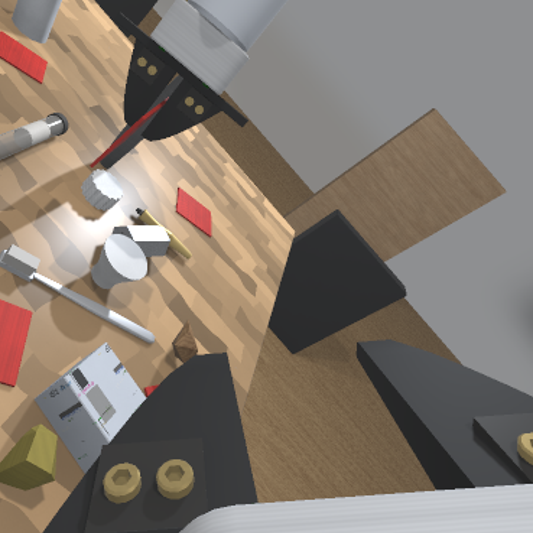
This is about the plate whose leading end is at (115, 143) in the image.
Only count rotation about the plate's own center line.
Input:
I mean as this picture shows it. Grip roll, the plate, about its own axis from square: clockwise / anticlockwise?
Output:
clockwise
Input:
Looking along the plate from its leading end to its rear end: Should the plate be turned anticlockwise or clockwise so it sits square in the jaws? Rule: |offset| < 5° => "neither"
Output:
anticlockwise
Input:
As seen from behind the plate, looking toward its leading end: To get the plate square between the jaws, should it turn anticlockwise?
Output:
no
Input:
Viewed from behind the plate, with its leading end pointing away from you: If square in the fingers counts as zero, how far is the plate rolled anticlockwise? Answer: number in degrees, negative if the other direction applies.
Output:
10.6
